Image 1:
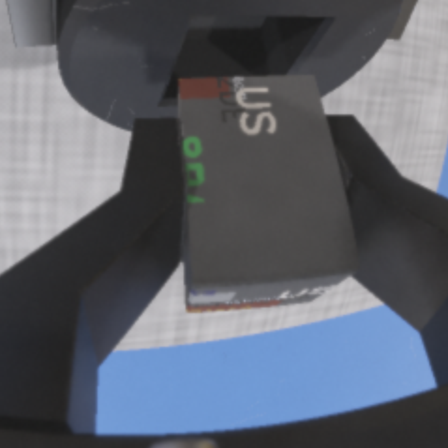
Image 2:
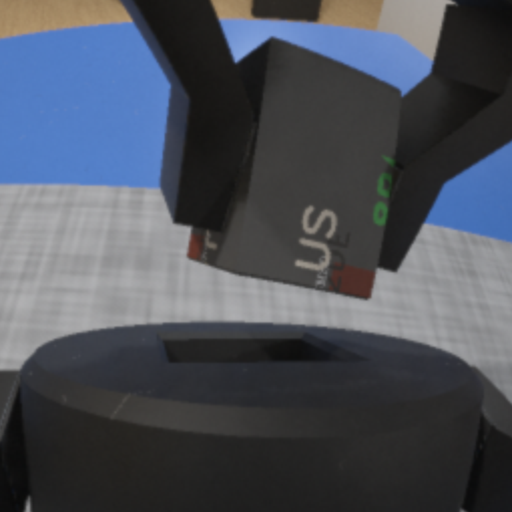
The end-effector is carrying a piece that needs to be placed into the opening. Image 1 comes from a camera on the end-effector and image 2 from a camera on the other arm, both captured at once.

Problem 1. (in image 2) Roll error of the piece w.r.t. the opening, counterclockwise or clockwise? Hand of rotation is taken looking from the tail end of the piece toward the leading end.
Counterclockwise
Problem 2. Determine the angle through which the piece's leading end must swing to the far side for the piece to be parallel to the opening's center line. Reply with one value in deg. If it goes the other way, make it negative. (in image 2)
-2
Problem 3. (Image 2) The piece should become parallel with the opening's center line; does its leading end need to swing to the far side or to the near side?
Near side
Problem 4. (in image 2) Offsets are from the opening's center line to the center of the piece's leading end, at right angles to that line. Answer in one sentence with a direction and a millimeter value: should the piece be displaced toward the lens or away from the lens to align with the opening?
It should be displaced 1 mm toward the lens.
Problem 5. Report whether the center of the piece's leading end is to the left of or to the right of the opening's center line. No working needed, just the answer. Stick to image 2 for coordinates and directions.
Right
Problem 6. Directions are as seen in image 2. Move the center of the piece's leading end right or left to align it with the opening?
Left
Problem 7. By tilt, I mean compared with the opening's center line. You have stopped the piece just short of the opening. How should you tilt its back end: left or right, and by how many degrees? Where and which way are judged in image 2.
Left, 10°
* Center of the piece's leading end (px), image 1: (239, 113)
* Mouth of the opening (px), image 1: (242, 64)
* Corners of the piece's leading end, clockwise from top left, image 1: (181, 78), (310, 74), (283, 141), (179, 145)
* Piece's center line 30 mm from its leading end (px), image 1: (259, 259)
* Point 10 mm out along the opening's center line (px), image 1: (255, 104)
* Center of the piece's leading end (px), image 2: (272, 277)
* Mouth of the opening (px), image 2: (249, 344)
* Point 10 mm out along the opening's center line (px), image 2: (250, 286)
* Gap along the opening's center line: 12 mm
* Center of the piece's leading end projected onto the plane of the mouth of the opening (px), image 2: (271, 343)
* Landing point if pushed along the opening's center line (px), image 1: (224, 66)
